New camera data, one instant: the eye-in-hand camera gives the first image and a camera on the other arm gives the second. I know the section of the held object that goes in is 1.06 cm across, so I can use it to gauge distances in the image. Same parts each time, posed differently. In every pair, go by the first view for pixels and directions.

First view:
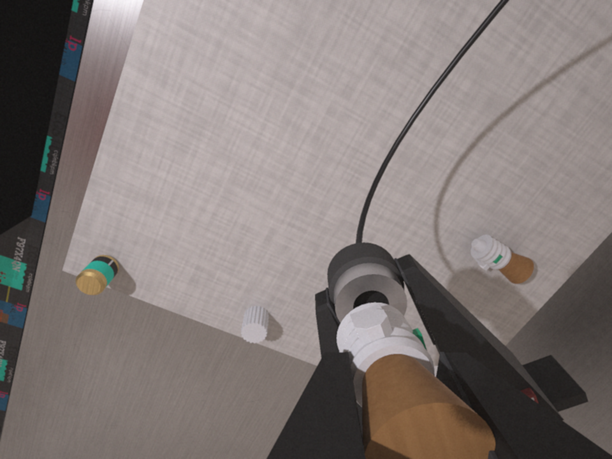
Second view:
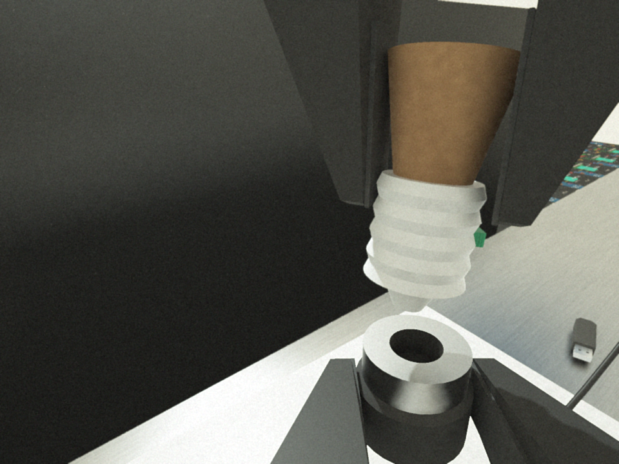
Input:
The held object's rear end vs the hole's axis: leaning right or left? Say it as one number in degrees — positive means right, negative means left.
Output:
+5

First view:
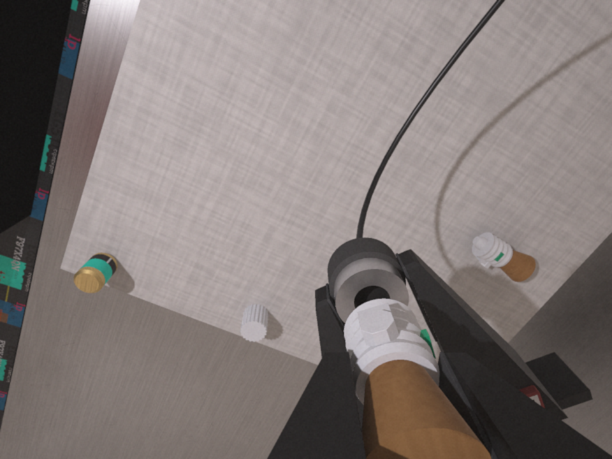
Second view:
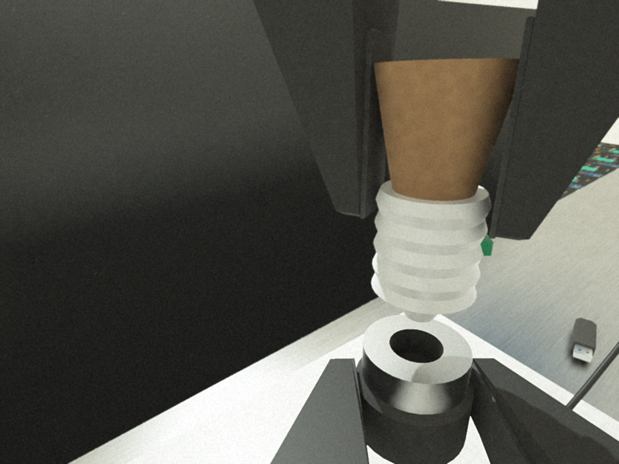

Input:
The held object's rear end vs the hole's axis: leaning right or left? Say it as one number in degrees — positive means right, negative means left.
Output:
0

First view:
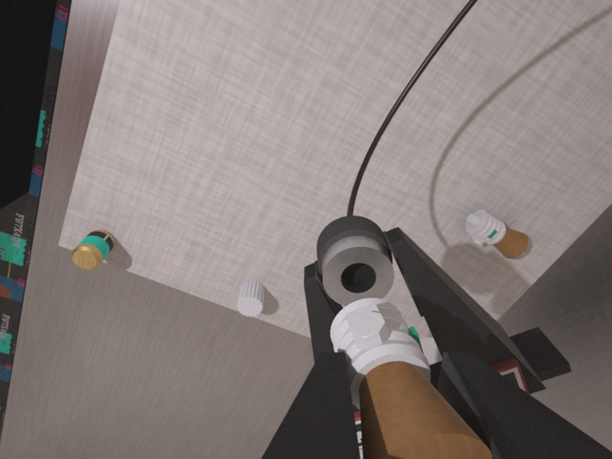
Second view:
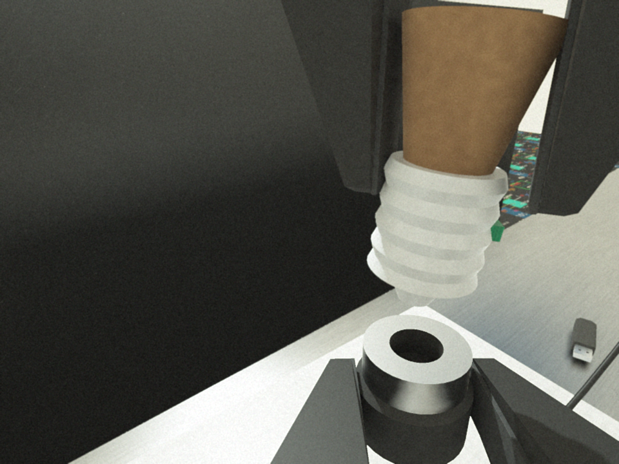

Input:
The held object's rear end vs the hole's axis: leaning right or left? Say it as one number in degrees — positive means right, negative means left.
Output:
+7

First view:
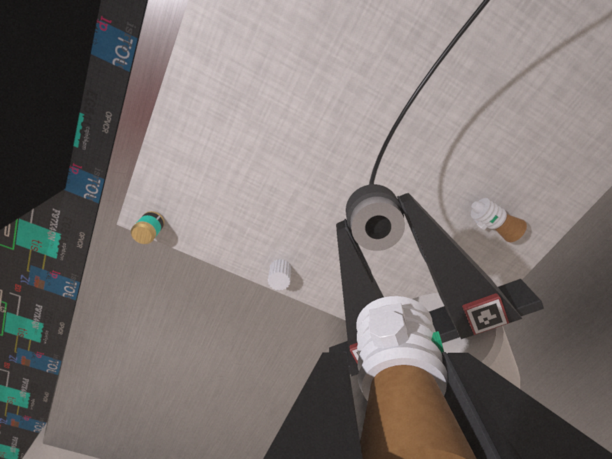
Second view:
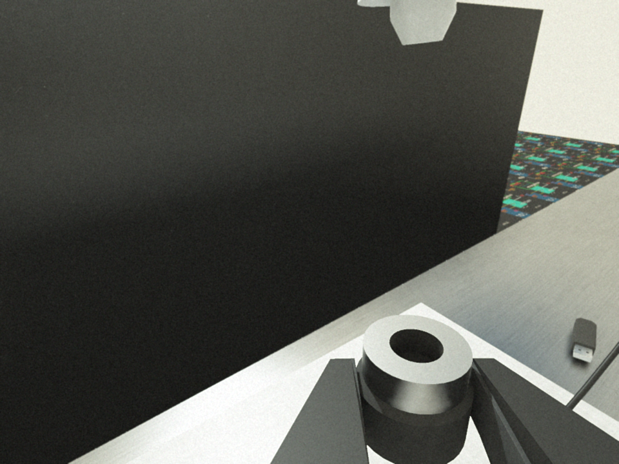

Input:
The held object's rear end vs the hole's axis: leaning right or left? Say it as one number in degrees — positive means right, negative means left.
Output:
-5
